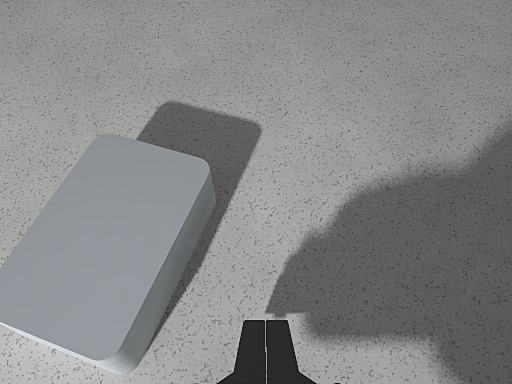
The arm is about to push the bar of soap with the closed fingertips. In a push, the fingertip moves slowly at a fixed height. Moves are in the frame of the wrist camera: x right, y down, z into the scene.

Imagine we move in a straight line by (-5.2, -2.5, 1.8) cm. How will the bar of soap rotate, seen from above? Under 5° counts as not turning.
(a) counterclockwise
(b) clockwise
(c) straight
c

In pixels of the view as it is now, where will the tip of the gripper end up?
(137, 254)

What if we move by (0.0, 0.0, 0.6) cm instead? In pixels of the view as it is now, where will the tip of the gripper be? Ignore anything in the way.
(265, 325)
